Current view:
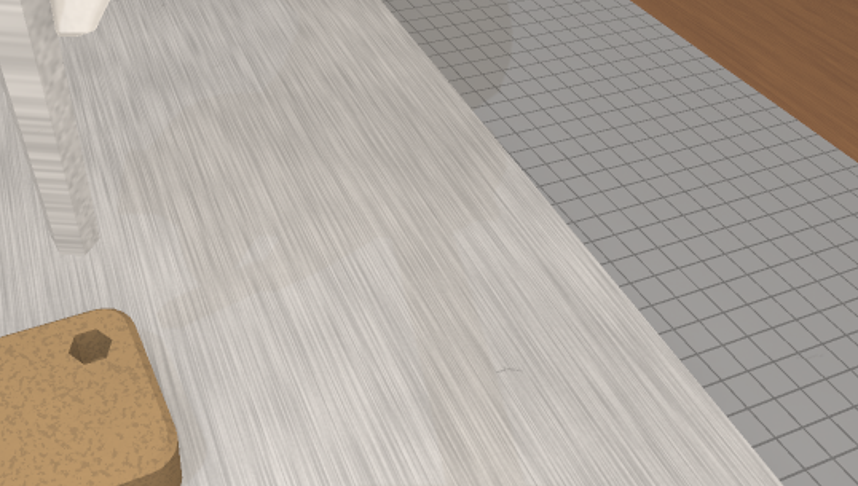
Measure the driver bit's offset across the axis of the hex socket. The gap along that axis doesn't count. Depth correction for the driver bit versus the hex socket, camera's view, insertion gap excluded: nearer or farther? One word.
nearer

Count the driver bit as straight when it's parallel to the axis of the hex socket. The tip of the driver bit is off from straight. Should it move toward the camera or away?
toward

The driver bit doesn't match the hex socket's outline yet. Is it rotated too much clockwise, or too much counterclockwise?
It's rotated too much clockwise.

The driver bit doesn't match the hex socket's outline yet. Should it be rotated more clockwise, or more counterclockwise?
It should be rotated more counterclockwise.

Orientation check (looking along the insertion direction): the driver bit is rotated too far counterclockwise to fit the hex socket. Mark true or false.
False

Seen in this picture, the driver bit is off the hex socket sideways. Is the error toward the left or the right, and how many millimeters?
Toward the right, 2.3 mm

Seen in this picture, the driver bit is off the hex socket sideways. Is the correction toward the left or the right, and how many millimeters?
Toward the left, 2.3 mm
